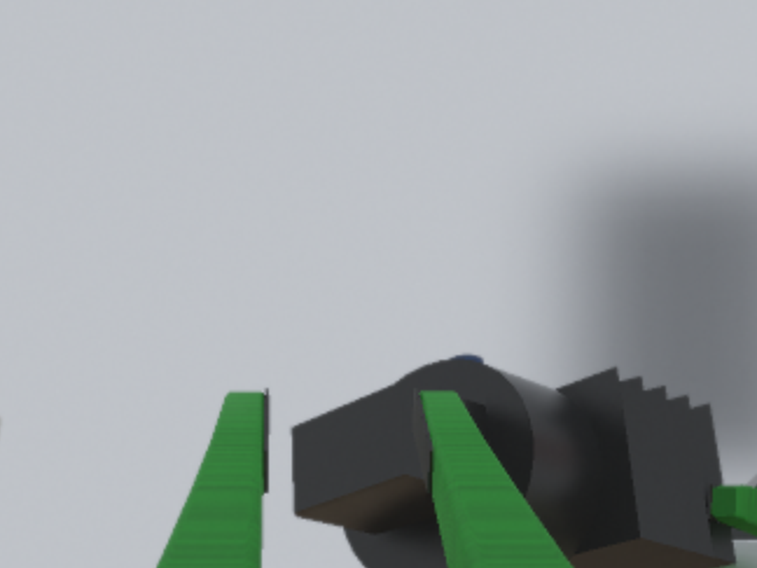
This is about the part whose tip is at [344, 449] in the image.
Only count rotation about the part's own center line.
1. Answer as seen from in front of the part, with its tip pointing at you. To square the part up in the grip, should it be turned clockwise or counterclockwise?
clockwise
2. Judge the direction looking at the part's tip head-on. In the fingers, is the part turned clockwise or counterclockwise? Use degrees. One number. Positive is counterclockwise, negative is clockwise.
+12
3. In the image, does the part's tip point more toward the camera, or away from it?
toward
